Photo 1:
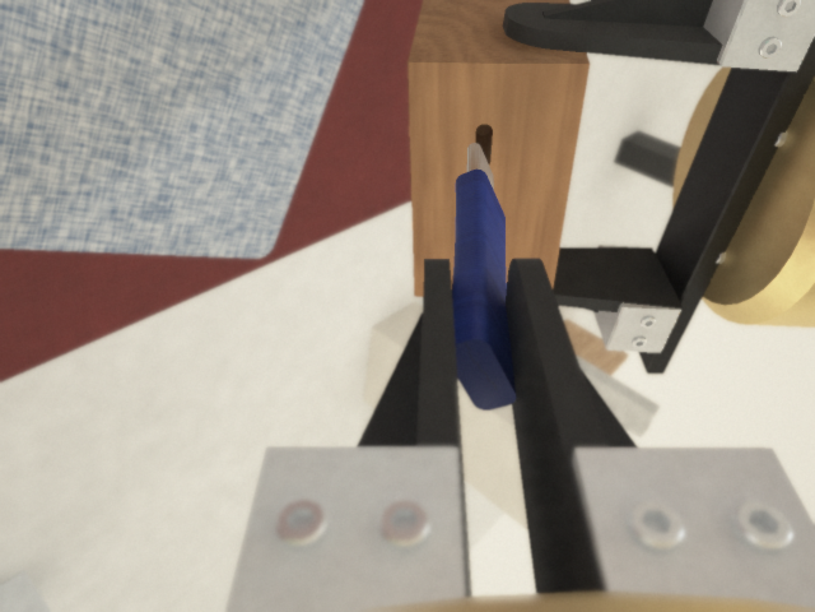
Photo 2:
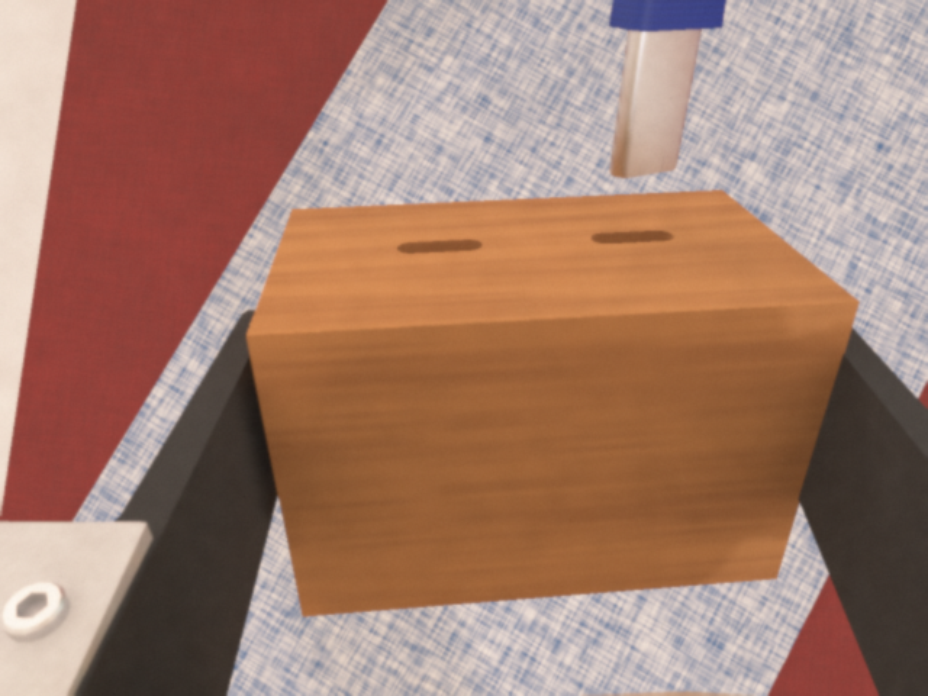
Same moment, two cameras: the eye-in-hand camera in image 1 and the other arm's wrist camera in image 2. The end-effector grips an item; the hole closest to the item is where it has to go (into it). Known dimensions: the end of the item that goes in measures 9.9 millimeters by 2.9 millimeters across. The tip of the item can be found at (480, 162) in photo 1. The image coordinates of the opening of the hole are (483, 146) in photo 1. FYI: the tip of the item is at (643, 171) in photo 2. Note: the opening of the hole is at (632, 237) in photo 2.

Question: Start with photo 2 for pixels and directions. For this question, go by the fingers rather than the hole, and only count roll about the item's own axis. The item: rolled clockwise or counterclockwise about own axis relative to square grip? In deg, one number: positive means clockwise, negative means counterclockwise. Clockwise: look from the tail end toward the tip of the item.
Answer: -25
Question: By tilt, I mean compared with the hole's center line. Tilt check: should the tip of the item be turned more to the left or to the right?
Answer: right
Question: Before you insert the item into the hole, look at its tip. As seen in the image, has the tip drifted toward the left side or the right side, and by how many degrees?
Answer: The left side, 3 degrees
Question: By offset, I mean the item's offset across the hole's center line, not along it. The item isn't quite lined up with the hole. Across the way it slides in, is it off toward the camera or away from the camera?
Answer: away
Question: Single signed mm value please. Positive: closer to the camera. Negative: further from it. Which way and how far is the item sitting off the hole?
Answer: -0.7
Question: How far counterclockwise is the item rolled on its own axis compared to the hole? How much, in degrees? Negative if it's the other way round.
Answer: 25
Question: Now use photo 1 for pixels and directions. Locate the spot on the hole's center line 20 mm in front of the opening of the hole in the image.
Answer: (482, 194)
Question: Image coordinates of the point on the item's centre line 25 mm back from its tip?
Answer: (480, 224)
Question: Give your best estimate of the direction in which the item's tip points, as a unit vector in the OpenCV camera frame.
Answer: [0.09, -0.63, 0.77]
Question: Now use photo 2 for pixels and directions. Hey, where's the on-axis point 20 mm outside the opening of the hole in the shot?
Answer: (650, 72)
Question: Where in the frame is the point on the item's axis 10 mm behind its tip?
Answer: (656, 86)
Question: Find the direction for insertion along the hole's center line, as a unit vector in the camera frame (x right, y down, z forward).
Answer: [0.02, 0.86, 0.51]
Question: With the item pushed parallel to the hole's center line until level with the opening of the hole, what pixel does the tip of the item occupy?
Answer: (635, 235)
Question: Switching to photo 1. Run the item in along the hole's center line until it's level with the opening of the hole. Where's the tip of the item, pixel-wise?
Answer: (481, 144)
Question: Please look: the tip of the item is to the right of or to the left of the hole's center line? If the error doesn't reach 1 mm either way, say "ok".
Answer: ok
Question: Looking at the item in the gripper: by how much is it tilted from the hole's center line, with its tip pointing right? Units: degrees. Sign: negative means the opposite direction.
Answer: 0
